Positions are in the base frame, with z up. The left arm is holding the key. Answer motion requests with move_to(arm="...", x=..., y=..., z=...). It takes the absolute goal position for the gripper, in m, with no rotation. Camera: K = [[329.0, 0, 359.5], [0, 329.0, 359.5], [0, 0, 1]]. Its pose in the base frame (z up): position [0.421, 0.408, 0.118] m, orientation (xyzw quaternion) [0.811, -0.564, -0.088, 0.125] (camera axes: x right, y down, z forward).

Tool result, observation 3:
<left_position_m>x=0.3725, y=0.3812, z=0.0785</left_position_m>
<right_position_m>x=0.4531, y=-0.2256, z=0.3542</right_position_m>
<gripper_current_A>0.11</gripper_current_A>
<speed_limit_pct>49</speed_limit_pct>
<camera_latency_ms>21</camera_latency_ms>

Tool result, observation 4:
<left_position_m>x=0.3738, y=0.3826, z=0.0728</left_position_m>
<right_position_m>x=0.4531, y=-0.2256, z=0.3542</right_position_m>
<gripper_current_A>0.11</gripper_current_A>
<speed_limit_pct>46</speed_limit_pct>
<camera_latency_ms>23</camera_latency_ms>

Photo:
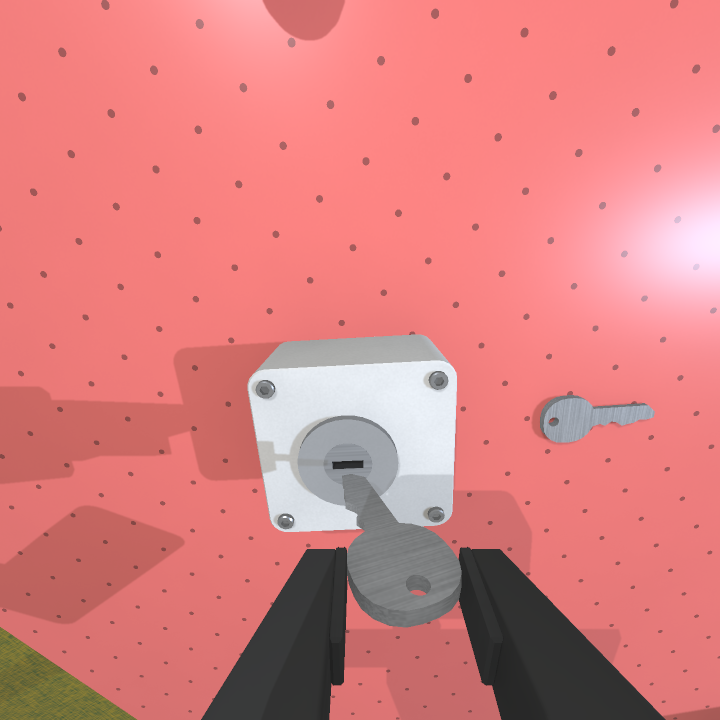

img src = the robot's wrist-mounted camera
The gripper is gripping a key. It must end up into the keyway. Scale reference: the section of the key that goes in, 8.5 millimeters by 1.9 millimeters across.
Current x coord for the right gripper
0.4531
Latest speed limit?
46%
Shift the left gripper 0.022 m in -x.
move_to(arm="left", x=0.3518, y=0.3826, z=0.0728)
